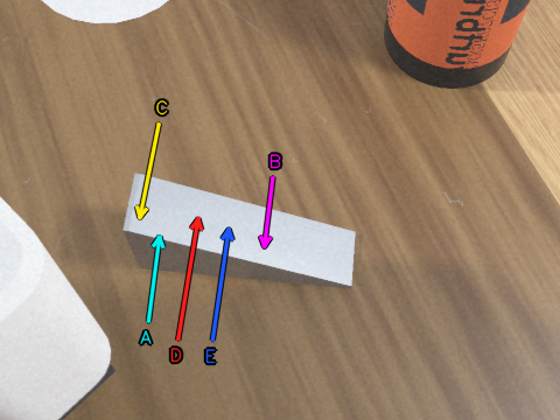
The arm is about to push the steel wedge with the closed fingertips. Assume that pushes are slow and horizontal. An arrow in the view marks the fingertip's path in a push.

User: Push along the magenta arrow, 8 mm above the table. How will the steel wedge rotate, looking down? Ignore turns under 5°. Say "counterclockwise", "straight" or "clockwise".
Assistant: clockwise
